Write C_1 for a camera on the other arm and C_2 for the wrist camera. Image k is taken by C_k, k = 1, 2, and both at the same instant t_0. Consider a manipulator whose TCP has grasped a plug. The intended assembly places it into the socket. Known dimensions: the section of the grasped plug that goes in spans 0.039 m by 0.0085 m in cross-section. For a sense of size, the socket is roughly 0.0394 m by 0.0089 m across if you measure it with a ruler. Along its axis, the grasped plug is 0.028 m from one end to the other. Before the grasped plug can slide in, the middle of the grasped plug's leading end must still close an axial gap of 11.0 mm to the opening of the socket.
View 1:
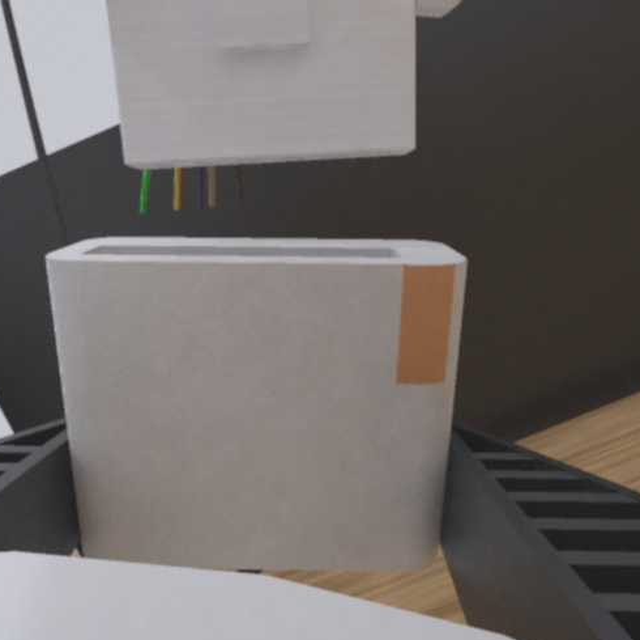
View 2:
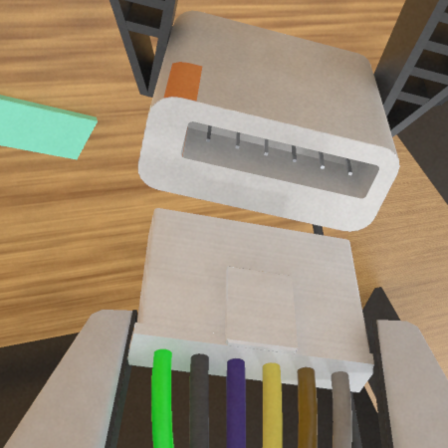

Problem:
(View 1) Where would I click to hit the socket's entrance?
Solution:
(243, 251)
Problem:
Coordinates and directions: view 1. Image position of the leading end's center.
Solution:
(270, 159)
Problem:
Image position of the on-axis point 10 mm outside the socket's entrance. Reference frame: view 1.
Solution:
(241, 168)
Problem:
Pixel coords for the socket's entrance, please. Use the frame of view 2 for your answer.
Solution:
(280, 161)
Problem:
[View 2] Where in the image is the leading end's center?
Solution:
(250, 237)
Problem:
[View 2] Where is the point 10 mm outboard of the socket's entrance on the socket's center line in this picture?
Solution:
(281, 192)
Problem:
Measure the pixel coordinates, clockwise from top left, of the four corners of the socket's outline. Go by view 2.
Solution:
(188, 120), (381, 166), (364, 199), (179, 157)
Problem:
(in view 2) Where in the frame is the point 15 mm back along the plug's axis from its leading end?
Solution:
(251, 299)
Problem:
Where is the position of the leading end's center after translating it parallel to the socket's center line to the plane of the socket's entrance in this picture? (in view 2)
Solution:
(251, 202)
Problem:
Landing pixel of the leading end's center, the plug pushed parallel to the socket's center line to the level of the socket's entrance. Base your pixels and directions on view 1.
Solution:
(271, 240)
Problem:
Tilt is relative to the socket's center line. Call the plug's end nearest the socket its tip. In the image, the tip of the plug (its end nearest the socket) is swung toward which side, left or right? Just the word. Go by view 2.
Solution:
left
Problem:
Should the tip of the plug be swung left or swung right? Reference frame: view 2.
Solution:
It should be swung right.
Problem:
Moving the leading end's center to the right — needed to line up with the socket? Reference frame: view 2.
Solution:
Yes
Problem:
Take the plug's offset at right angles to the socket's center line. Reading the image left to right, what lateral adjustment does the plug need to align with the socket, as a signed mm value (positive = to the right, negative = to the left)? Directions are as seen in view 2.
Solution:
+6.1 mm
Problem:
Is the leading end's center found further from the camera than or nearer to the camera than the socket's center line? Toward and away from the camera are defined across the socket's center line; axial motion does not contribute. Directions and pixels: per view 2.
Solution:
Further
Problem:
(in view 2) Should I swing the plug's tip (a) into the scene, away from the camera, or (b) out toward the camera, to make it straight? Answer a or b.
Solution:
a
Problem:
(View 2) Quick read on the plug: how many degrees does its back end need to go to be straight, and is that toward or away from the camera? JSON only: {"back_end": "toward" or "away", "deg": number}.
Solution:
{"back_end": "toward", "deg": 5}
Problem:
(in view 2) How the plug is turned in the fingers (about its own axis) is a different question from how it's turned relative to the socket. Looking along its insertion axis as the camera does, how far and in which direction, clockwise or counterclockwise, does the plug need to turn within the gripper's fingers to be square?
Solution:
It needs to turn 14° counterclockwise in the fingers.
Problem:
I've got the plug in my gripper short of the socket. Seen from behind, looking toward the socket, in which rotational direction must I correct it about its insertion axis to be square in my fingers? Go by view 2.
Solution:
Counter-clockwise
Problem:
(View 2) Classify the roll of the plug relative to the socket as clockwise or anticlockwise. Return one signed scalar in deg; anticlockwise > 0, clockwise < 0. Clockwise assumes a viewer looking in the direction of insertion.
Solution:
1
